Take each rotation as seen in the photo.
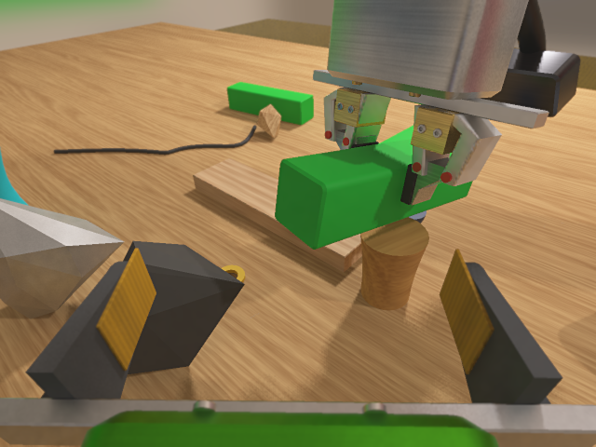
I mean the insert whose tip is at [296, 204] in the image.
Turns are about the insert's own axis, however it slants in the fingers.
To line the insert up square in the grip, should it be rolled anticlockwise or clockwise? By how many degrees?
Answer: 4 degrees anticlockwise
